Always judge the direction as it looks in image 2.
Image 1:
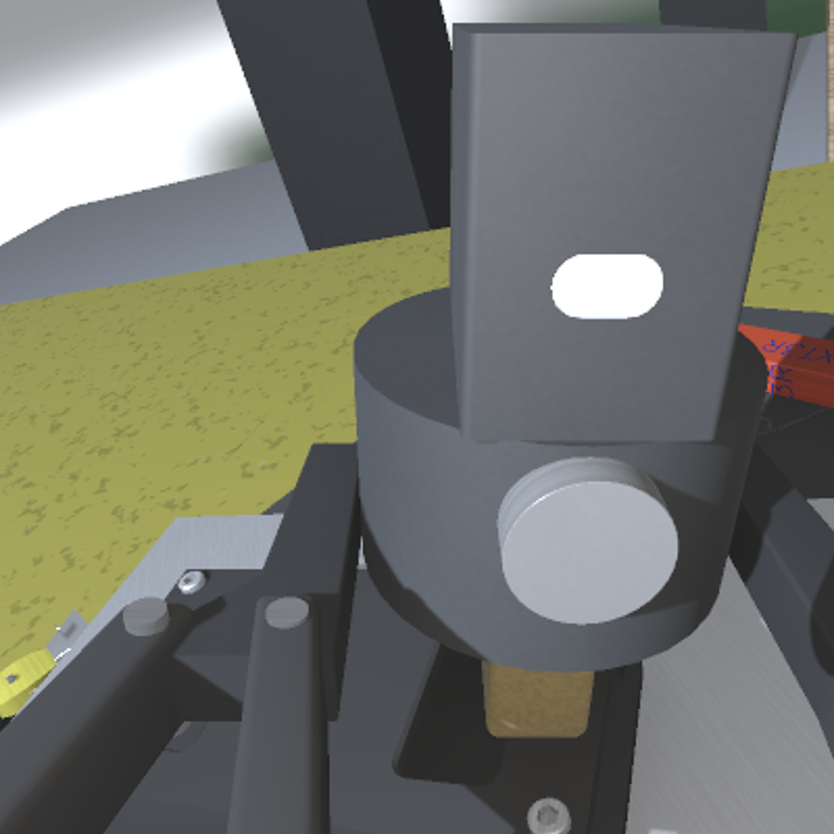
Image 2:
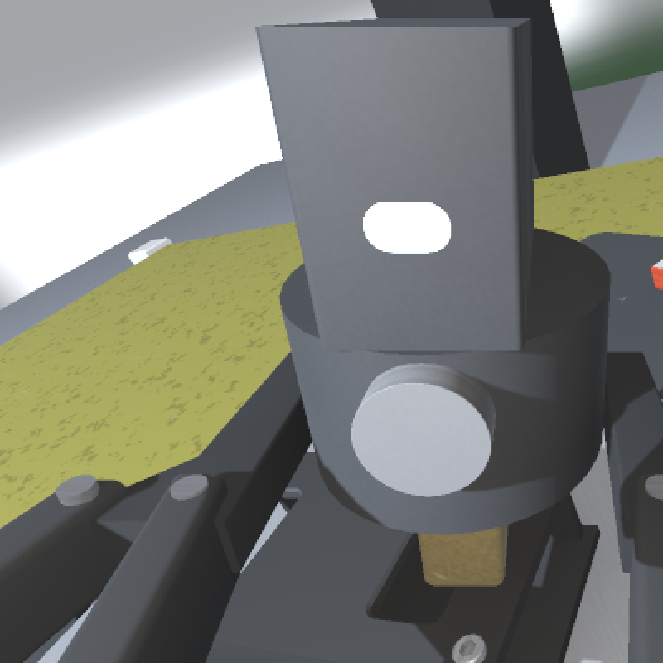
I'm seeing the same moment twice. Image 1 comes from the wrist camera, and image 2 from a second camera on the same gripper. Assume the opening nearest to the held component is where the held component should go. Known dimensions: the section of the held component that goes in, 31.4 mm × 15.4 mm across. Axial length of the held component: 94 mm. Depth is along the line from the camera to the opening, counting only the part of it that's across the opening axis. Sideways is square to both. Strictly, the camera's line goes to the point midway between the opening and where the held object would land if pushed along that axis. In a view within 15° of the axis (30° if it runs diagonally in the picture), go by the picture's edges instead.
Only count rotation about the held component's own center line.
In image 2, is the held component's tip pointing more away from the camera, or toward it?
away
